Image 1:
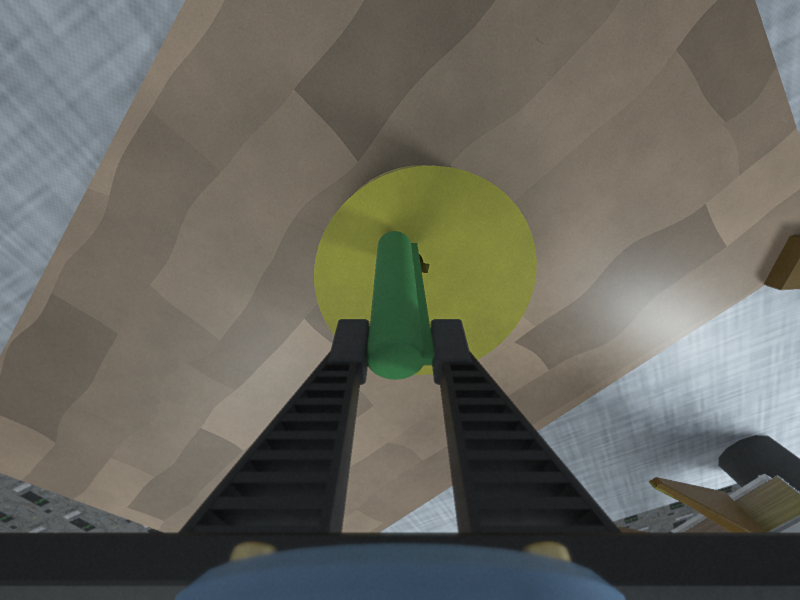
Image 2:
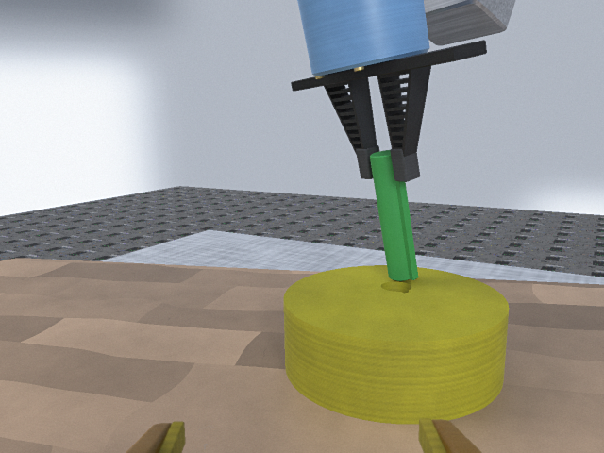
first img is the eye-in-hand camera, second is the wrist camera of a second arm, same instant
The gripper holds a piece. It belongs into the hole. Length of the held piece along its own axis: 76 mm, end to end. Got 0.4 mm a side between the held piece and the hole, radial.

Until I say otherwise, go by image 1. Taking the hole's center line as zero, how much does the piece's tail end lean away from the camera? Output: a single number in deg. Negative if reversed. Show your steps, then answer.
Tip at (394, 246)
50 mm back along its center line: (395, 307)
If it were straight, that would be at (398, 284)
The difference has a component of 23.9 px away from the camera
At about 2.56 px/mm, that's 23.9 / 2.56 = 9.3 mm
Its tail end leans asin(9.3 / 50) = 11° that way, so its tip points towards the camera
Answer: 11
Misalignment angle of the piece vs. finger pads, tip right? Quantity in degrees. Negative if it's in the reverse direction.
-1
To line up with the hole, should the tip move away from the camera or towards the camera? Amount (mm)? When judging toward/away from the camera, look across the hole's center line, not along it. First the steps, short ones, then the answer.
Image 1: tip at (394, 246), hole at (407, 265)
Image 2: tip at (402, 275), hole at (396, 286)
Let g be the gap along the axis, d the offset away from image 1's camera, and s the offset to the right in image 1
s ≈ -4.8 mm
In image 1 it looks -10.6 mm out along the axis: 0.32 g + 0.94 d + 0.05 s = -10.6
In image 2 it looks 6.7 mm out along the axis: 0.95 g - 0.25 d - 0.2 s = 6.7
Solving: g = 2.9 mm, d = -12.0 mm
Answer: 12.0 mm away
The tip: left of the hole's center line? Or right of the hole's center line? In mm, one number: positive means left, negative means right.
4.8
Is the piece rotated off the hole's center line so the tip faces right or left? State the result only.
Right
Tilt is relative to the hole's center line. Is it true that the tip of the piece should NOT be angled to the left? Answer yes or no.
no
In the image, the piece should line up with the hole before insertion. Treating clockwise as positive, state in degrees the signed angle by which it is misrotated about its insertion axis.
-9°
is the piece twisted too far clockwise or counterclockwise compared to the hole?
counterclockwise
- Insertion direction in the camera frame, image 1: [-0.04, -0.43, 0.90]
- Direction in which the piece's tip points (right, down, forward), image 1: [-0.02, -0.59, 0.80]
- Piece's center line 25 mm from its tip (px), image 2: (397, 237)
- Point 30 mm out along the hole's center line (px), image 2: (397, 236)
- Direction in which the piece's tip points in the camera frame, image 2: [0.19, 0.94, 0.29]
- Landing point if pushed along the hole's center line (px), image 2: (402, 280)
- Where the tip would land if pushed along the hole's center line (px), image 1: (394, 245)
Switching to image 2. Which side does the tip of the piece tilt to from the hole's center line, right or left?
Right
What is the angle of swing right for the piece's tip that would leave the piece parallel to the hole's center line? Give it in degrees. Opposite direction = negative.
-9
